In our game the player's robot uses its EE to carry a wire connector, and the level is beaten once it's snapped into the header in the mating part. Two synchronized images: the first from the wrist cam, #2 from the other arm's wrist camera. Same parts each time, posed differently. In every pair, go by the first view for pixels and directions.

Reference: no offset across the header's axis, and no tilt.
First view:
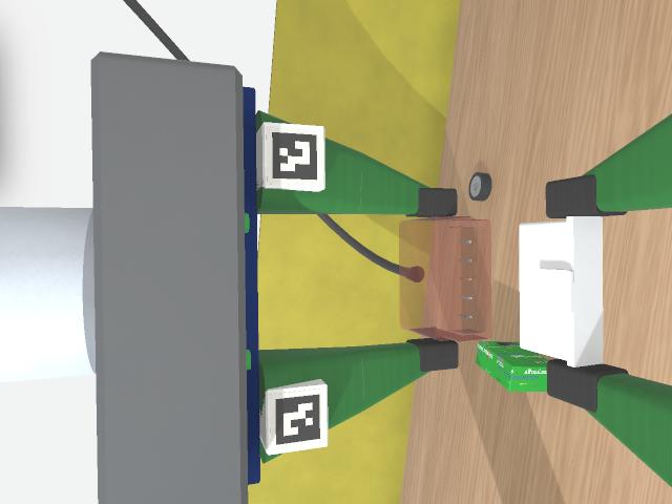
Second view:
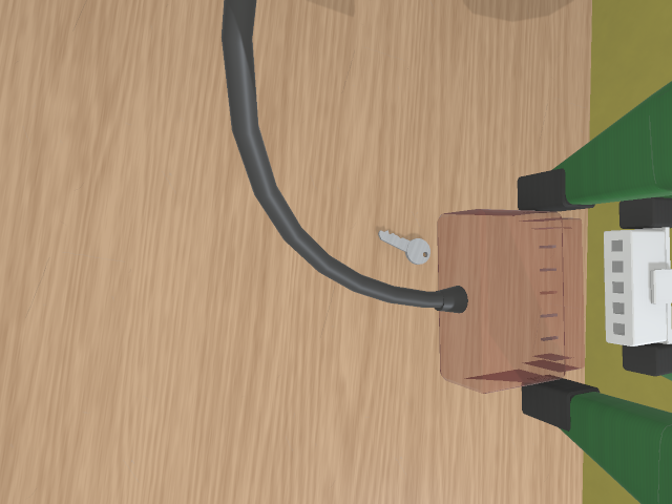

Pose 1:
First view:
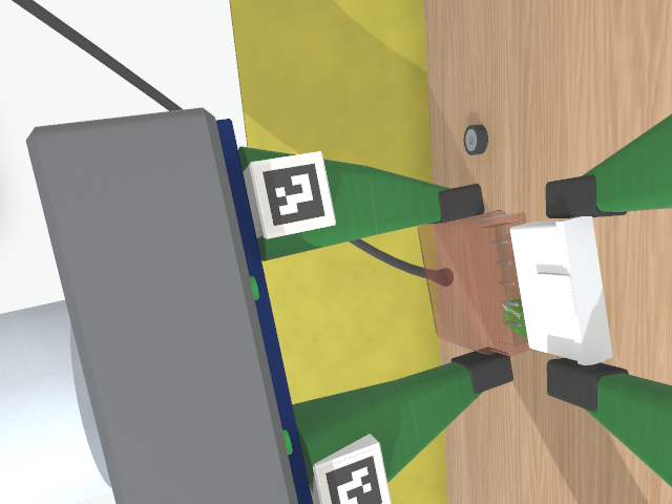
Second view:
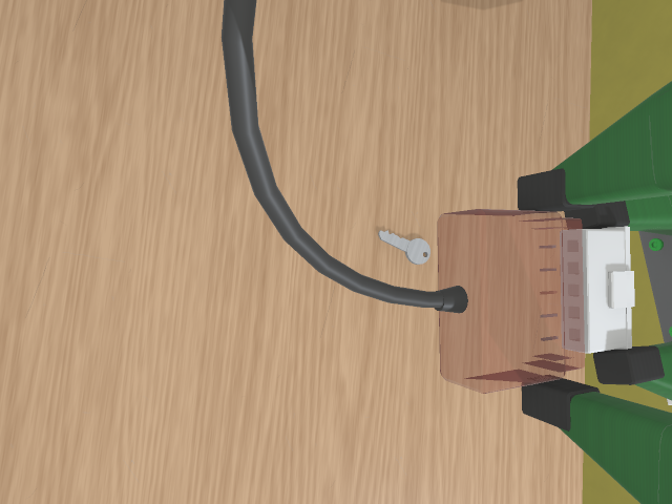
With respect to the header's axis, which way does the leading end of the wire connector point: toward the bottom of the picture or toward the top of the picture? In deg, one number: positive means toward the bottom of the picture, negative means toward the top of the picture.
0
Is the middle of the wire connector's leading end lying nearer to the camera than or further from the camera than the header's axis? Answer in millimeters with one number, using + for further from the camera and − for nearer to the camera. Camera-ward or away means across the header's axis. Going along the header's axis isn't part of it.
-0.1
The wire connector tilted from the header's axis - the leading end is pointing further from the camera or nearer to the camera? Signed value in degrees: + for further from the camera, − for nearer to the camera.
0
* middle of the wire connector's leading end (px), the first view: [531, 285]
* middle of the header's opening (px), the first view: [517, 284]

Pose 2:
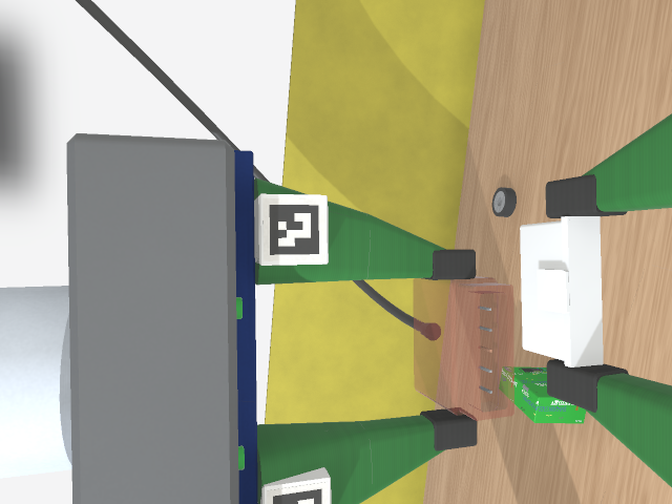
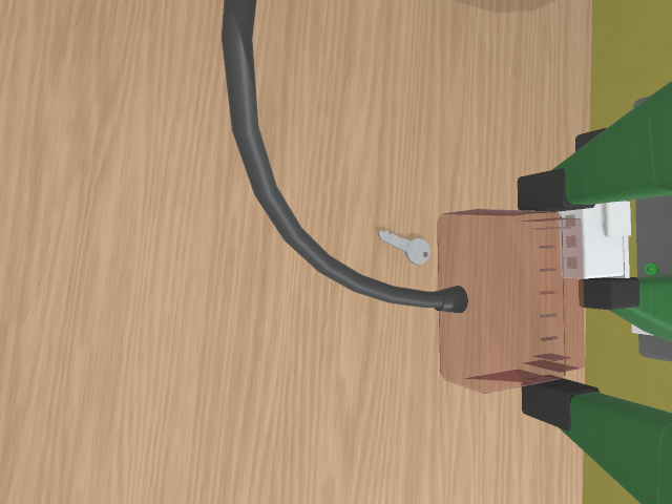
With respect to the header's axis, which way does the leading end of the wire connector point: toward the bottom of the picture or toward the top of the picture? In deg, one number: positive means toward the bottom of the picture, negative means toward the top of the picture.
1
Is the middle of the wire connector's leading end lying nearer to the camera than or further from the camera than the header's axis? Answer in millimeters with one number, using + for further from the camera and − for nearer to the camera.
0.0
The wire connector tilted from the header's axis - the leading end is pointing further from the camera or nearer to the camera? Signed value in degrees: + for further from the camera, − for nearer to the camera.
3
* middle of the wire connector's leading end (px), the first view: [534, 286]
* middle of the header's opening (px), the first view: [494, 352]
